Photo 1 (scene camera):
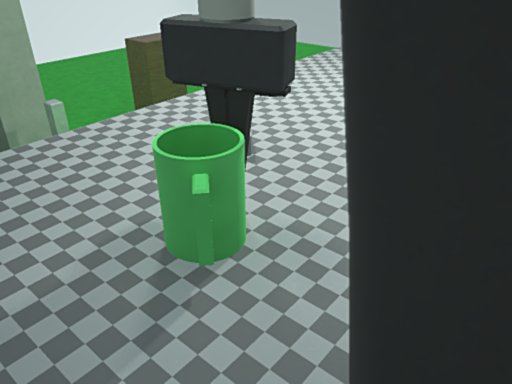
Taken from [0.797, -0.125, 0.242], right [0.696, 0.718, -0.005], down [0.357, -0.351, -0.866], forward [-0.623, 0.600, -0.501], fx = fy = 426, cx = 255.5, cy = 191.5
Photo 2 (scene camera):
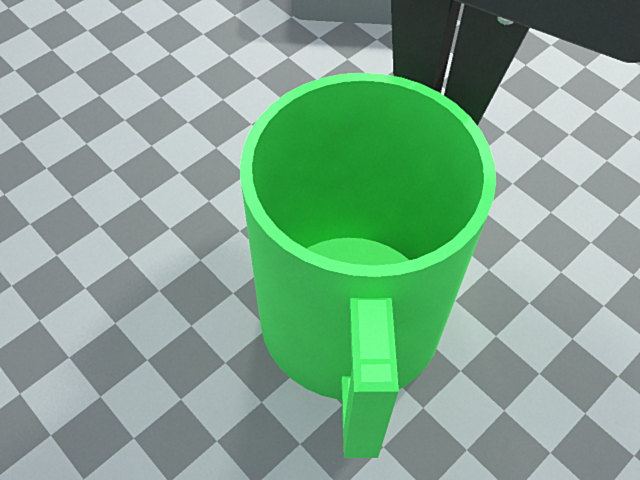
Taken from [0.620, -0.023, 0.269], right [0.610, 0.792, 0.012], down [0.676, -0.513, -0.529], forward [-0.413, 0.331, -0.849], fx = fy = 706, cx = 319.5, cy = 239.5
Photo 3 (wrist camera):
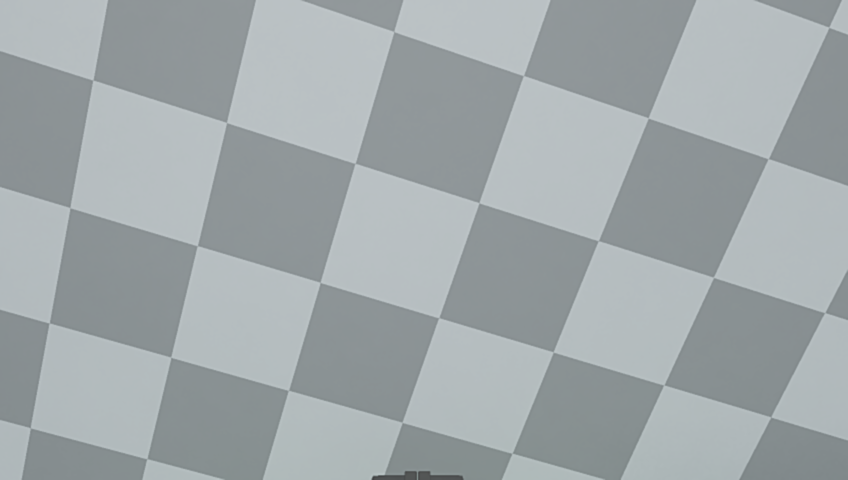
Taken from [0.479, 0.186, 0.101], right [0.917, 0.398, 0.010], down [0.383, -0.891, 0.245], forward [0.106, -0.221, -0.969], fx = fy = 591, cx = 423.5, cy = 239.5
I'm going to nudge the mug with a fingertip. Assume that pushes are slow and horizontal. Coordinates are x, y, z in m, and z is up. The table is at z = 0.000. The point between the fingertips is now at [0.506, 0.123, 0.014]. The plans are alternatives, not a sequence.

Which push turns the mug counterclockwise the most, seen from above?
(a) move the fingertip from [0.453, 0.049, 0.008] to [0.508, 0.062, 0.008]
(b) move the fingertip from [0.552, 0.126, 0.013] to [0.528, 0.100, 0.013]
(b)

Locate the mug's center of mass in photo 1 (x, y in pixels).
[203, 201]
